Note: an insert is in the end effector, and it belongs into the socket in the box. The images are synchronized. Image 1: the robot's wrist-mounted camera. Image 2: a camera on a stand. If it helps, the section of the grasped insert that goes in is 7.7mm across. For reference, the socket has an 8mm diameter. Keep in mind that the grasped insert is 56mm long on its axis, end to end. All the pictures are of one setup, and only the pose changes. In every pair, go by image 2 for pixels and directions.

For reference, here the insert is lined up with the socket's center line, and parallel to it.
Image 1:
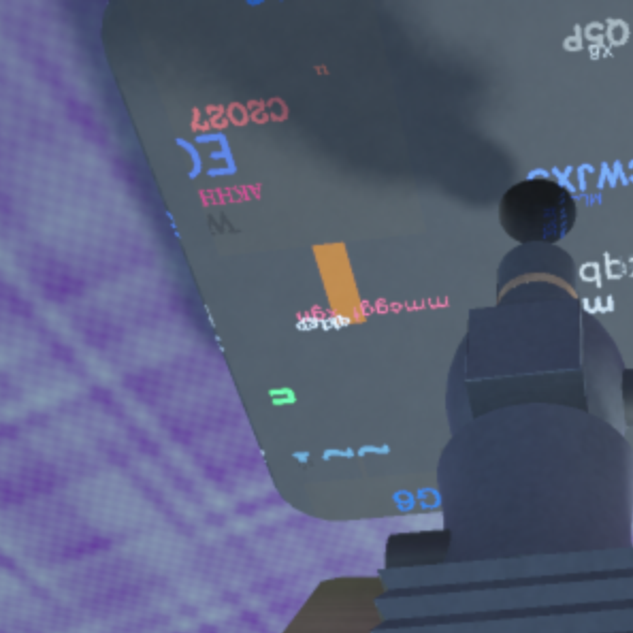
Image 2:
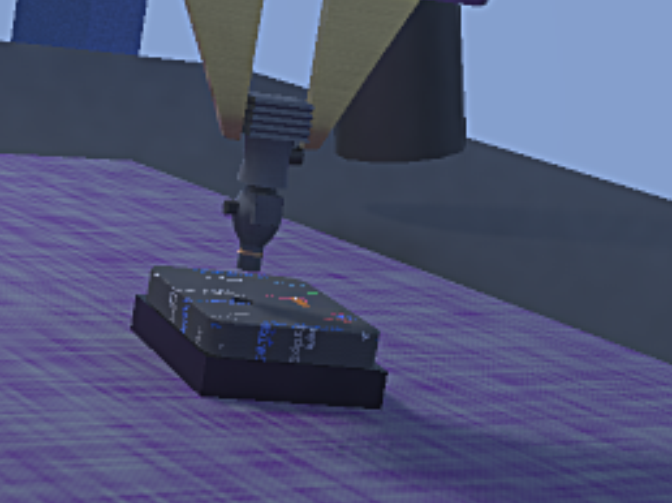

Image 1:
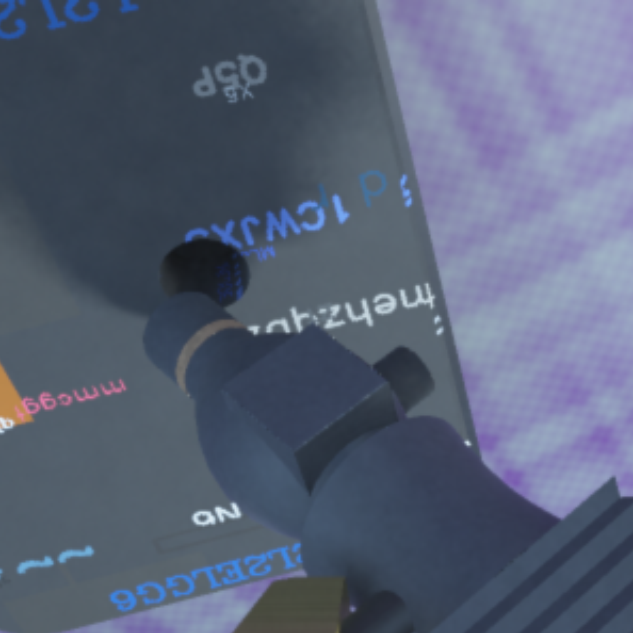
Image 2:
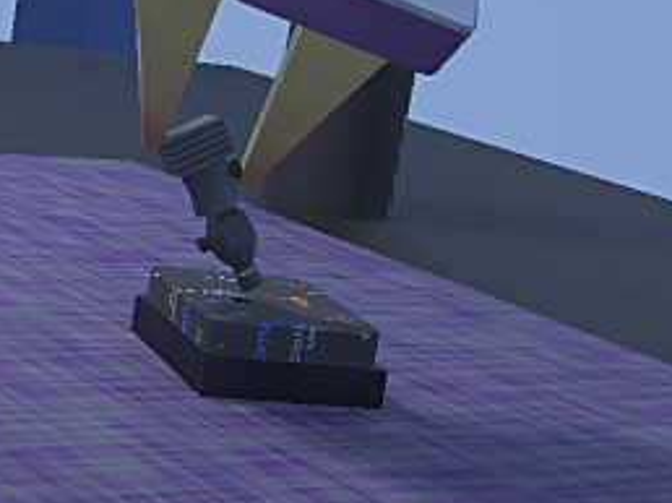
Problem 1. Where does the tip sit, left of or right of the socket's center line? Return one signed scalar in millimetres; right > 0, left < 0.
+2.3

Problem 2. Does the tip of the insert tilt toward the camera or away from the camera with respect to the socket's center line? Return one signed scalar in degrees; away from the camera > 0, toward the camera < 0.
+6.0

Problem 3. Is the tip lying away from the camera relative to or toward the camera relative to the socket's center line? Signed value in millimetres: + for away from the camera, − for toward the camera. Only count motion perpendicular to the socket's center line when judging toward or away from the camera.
+2.6

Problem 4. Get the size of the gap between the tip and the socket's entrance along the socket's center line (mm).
4.6

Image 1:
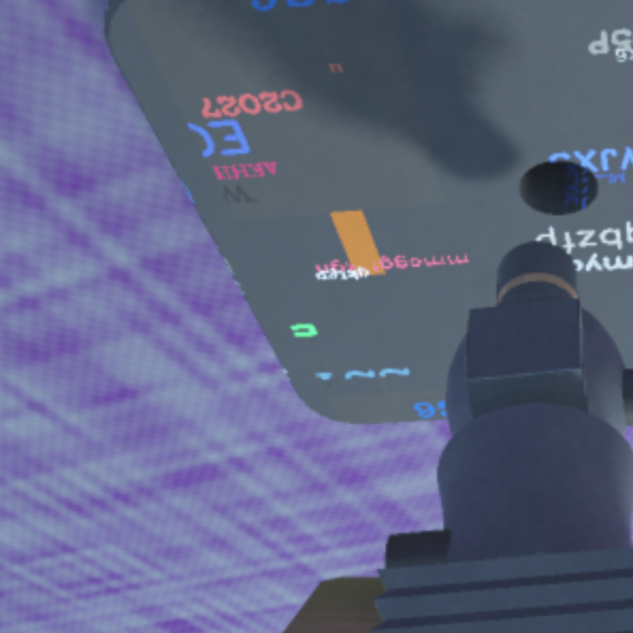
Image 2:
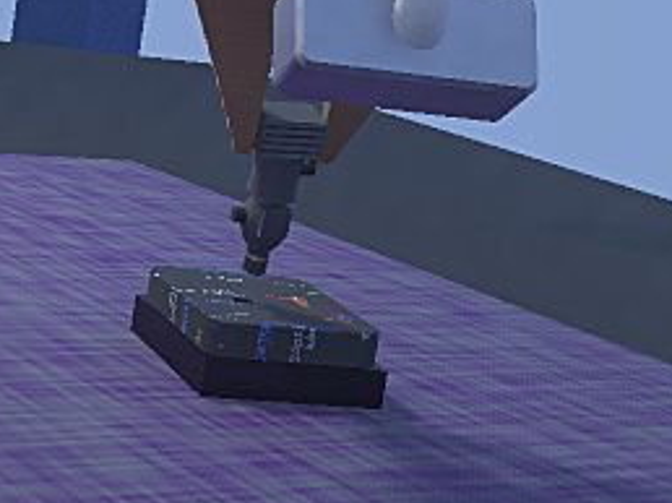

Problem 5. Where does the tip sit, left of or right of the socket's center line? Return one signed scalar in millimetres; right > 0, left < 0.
+1.8

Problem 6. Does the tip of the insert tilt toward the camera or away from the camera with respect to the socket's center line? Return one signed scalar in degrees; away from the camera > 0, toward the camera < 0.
+16.0

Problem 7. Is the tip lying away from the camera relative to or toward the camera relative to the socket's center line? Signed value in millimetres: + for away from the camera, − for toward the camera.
+0.8

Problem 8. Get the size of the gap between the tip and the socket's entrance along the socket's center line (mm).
10.3

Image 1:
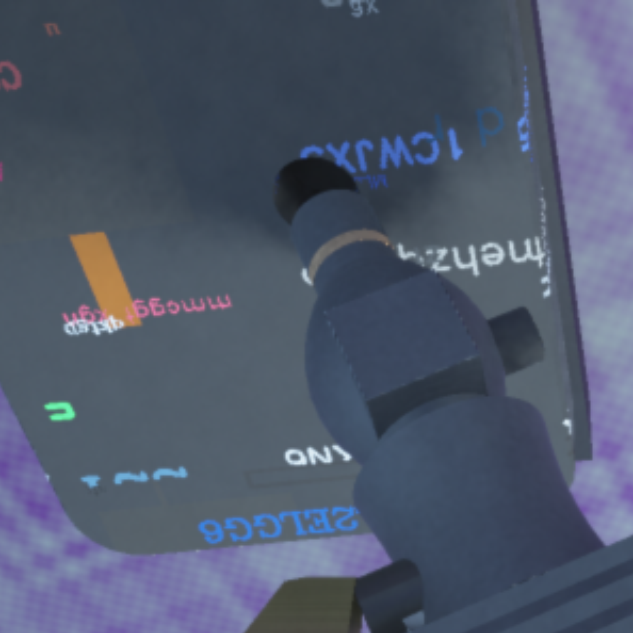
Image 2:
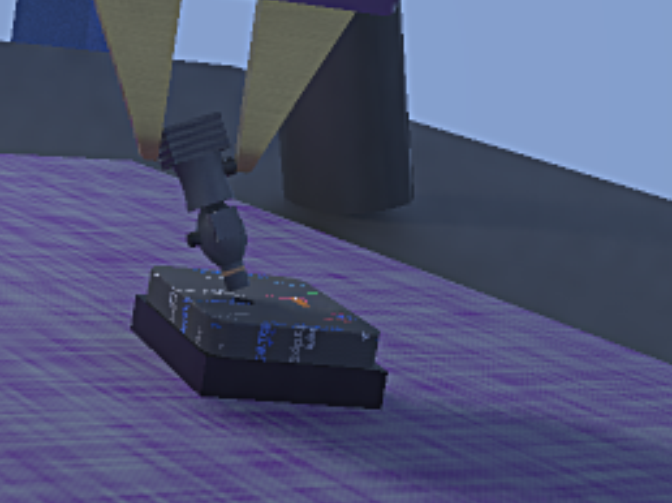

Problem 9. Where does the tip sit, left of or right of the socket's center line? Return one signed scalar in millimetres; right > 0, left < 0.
-1.7

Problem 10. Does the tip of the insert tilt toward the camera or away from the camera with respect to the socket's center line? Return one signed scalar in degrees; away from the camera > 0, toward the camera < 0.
-10.1

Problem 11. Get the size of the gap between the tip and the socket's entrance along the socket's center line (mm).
3.7

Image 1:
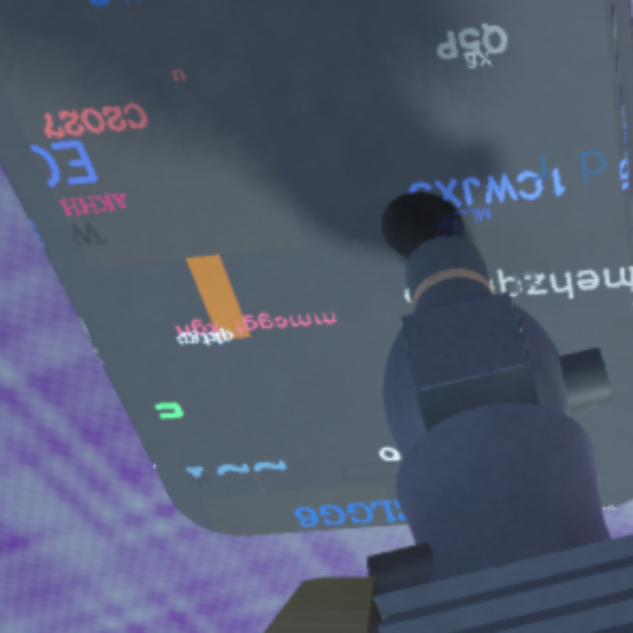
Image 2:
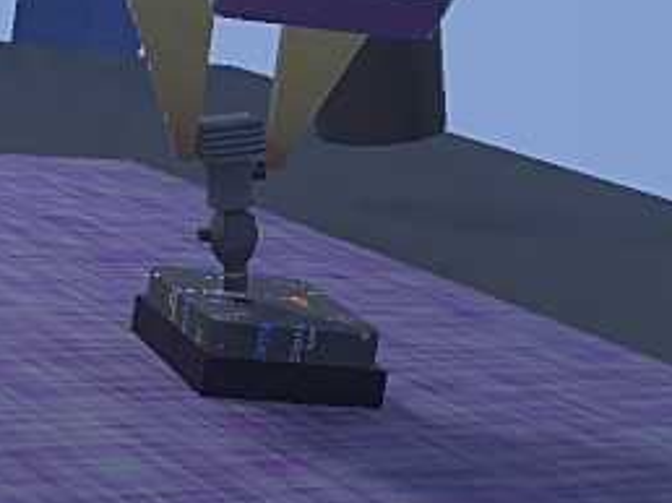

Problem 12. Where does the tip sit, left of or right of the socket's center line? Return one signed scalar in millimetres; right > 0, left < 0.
-2.7

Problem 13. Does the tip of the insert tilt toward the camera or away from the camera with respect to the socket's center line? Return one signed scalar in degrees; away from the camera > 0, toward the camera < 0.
+3.7

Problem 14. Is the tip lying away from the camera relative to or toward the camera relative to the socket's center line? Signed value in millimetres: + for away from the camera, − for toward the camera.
+2.1

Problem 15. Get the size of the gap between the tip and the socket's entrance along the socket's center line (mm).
2.6
